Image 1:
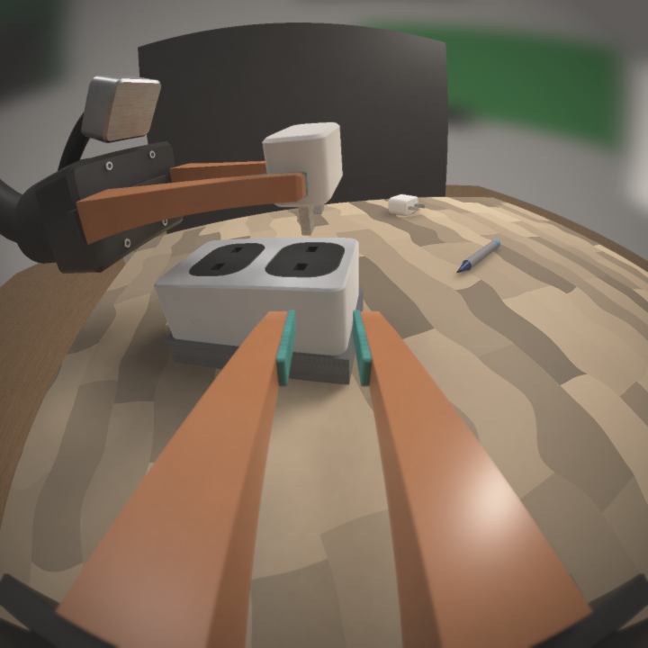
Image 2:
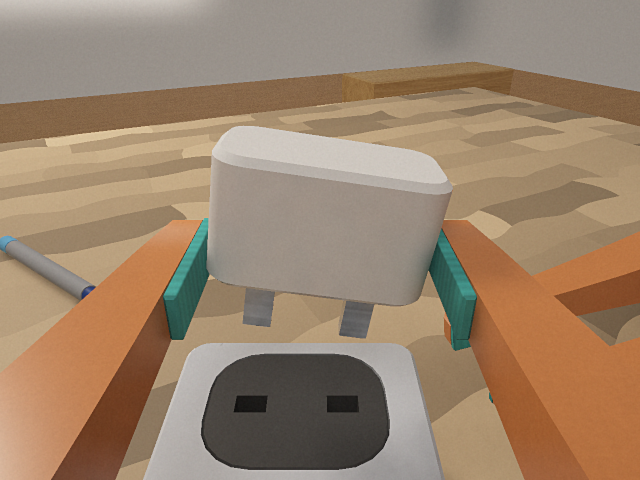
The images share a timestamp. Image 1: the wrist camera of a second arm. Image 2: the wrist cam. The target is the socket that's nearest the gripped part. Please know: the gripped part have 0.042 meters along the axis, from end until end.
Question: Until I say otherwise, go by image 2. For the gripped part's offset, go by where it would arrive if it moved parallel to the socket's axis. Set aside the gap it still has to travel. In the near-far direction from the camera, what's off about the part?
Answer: It's too far from the camera.
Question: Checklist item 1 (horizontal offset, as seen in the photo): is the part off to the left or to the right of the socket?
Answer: Right
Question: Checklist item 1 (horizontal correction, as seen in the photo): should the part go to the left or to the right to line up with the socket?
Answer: Left
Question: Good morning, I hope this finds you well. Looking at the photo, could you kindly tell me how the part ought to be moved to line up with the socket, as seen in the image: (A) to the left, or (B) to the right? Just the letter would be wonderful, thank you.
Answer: A
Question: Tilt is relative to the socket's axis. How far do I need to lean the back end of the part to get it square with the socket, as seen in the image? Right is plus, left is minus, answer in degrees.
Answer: -9°
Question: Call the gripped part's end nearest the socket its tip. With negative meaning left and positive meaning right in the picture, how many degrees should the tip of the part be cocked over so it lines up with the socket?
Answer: 9°
